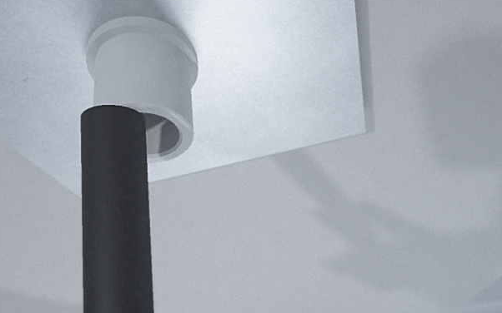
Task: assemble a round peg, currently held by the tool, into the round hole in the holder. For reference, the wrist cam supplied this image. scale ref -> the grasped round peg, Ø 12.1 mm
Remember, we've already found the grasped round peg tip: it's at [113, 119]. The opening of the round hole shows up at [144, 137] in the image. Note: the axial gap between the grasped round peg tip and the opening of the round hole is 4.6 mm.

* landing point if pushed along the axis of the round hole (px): [114, 101]
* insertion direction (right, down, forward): [-0.12, -0.91, 0.40]
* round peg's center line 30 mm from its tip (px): [118, 270]
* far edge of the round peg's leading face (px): [114, 133]

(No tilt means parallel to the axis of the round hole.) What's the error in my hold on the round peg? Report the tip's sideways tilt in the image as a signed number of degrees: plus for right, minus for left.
-2°

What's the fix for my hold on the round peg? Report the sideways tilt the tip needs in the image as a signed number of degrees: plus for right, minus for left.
2°
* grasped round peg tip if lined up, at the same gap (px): [144, 154]
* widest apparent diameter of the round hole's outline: 73 px
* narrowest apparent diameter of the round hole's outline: 42 px

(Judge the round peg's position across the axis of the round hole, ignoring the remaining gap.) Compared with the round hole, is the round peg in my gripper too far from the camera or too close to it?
It's too close to the camera.

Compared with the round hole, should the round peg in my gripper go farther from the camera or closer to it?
It should go farther from the camera.

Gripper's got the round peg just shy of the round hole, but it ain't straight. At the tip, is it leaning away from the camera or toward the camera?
Toward
